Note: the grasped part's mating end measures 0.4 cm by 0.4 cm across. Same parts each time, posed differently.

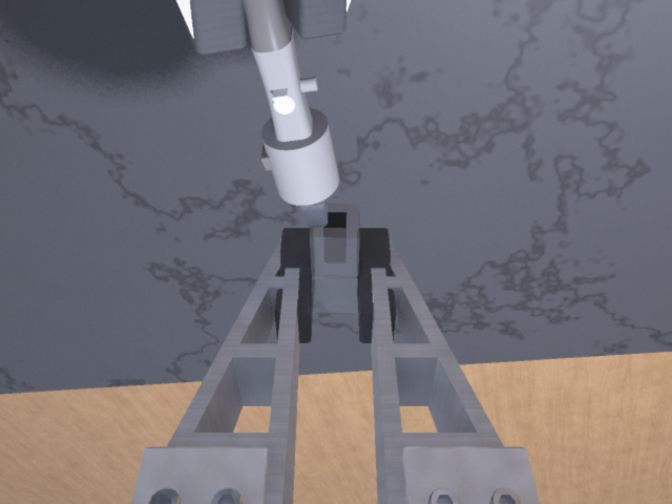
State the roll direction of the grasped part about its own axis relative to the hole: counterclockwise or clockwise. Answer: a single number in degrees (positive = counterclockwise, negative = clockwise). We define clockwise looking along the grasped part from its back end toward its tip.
2

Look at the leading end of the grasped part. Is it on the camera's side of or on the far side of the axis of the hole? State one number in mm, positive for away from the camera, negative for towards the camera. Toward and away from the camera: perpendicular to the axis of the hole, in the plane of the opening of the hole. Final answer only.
-0.9

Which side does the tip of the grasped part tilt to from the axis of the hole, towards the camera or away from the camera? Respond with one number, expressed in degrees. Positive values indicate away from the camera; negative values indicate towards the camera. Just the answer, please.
-1
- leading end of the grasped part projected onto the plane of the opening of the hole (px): (318, 223)
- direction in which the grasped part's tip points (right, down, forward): [0.16, 0.68, 0.72]

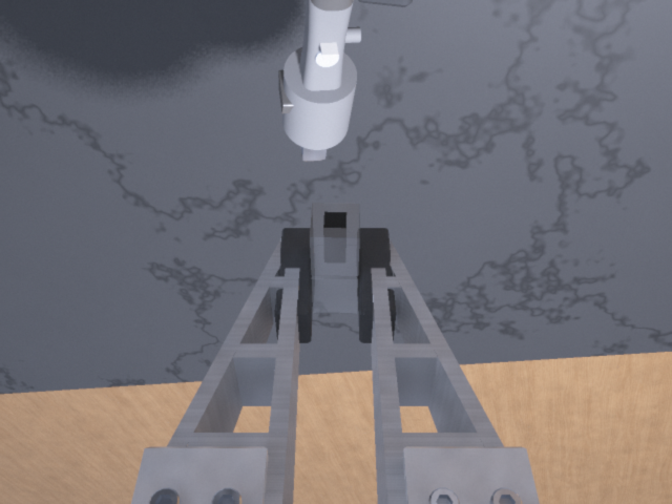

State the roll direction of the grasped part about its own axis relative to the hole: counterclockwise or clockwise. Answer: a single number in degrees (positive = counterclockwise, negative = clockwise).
10

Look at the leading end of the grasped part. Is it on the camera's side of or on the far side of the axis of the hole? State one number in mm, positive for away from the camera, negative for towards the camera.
5.5

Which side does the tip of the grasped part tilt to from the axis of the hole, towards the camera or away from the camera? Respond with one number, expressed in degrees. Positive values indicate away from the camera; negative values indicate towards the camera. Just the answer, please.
17
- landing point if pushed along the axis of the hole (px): (313, 200)
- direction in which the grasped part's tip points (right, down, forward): [-0.09, 0.44, 0.89]

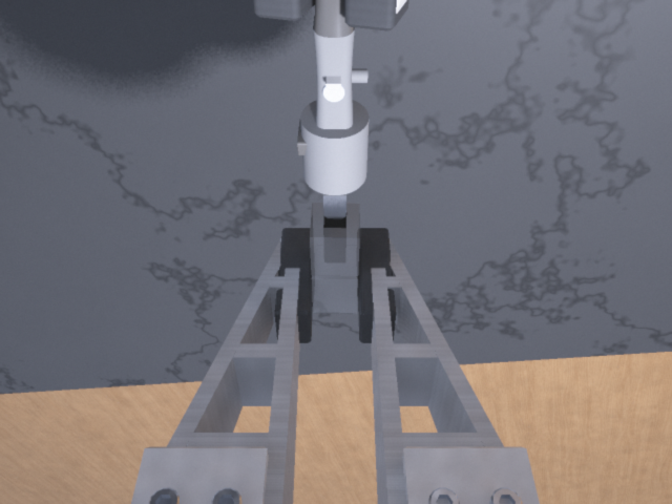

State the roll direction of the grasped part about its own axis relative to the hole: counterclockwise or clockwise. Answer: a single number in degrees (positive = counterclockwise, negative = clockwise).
0

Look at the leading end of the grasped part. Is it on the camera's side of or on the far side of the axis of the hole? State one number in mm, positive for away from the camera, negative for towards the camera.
0.0

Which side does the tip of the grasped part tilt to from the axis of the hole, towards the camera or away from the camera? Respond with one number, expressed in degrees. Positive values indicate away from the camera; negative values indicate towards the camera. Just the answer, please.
0
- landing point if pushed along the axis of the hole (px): (335, 219)
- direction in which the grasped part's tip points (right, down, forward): [0.00, 0.68, 0.73]

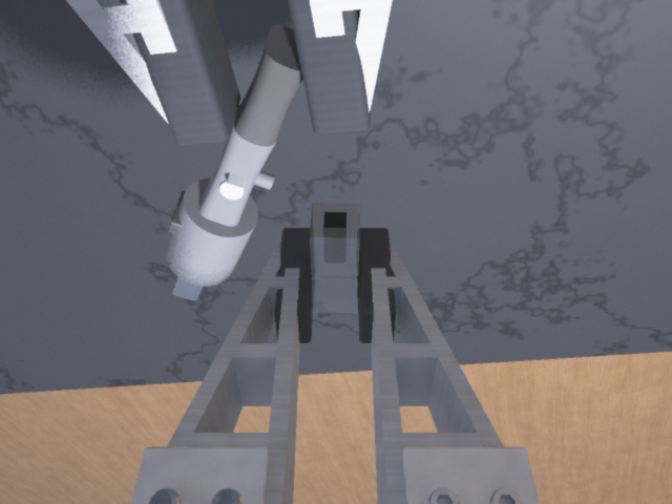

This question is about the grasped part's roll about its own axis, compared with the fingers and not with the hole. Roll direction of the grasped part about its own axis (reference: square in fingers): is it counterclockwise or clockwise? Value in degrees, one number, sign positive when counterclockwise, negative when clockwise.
0

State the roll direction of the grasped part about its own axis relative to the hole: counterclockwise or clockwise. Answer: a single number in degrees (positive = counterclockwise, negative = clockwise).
-1

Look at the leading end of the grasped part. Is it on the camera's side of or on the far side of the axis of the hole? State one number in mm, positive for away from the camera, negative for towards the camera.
-13.1

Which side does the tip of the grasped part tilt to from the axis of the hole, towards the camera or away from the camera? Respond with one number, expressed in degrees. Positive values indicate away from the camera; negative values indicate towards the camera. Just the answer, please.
5
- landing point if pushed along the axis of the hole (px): (185, 294)
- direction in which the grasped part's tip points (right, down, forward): [-0.41, 0.62, 0.67]

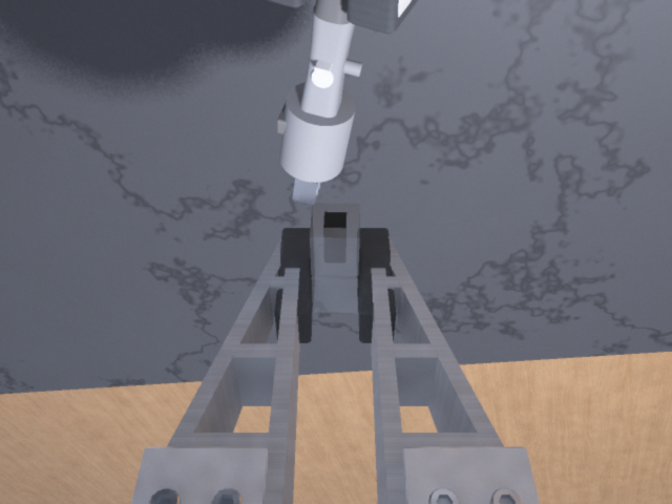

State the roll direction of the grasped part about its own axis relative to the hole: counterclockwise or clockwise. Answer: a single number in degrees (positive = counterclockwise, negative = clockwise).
-10

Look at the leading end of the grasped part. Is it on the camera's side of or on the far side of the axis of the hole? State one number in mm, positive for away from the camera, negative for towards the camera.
0.8

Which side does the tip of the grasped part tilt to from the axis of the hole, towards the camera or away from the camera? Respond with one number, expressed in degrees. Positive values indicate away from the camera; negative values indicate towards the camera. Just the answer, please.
3
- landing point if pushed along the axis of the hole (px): (306, 217)
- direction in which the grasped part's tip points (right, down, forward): [-0.15, 0.65, 0.75]

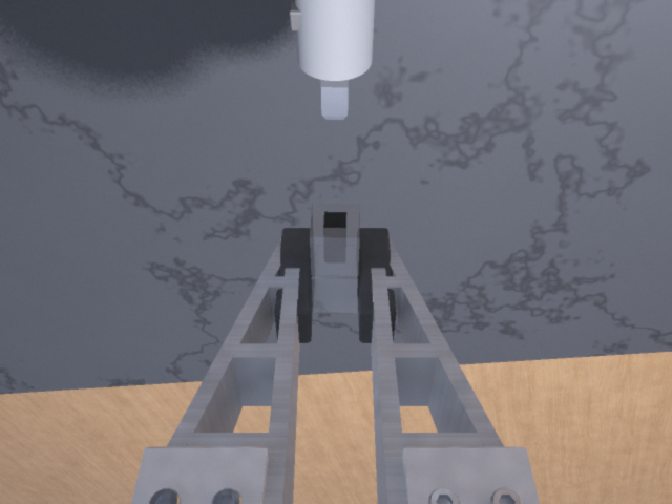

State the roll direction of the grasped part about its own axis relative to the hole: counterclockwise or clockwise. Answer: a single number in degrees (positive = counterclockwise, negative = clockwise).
0

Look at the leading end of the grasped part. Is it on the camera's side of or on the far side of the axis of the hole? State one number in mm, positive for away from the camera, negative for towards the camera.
0.0

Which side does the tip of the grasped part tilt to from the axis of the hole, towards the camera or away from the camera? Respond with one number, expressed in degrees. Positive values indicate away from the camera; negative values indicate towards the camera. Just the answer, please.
0
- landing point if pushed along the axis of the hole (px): (335, 219)
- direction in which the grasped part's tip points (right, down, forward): [0.00, 0.68, 0.73]

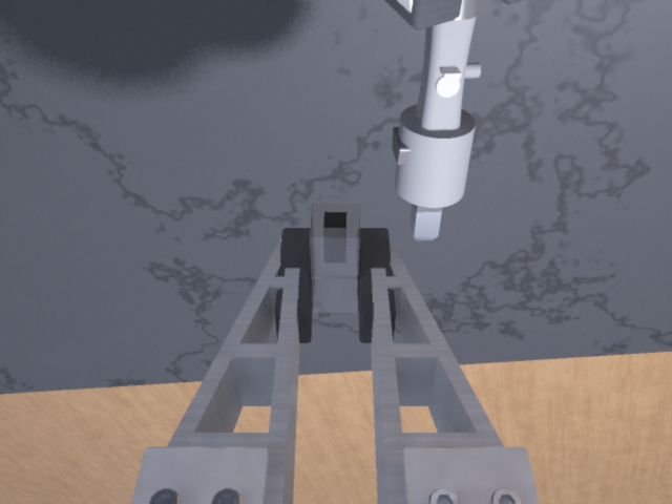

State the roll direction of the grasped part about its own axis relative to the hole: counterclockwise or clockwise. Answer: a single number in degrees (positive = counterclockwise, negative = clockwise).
6

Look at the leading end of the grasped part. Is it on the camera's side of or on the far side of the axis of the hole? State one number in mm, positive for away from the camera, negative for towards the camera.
-8.7

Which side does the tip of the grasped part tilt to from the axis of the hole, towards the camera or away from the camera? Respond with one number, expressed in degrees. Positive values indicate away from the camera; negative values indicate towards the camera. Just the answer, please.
-8
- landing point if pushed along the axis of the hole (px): (419, 260)
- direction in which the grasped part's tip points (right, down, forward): [-0.01, 0.78, 0.62]

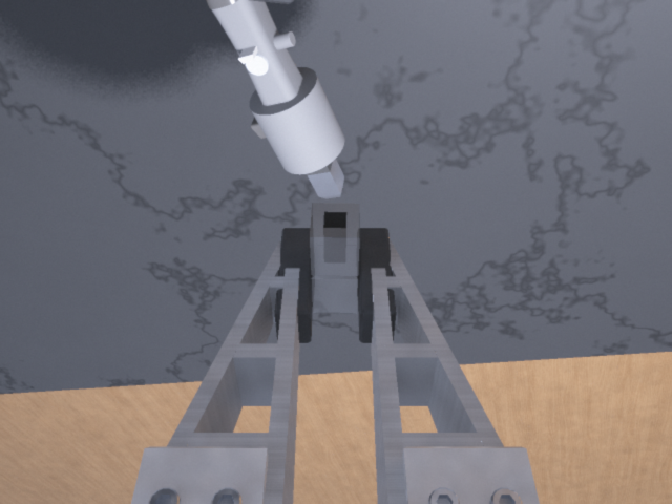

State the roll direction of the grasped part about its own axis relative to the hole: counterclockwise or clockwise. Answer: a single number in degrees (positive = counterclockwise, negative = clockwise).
-9

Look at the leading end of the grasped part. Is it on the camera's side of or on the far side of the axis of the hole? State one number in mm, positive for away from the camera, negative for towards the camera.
-3.4

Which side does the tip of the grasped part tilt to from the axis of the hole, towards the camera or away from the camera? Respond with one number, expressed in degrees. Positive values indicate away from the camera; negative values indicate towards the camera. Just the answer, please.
-1
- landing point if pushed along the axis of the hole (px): (334, 233)
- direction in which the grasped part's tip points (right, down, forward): [0.36, 0.65, 0.67]
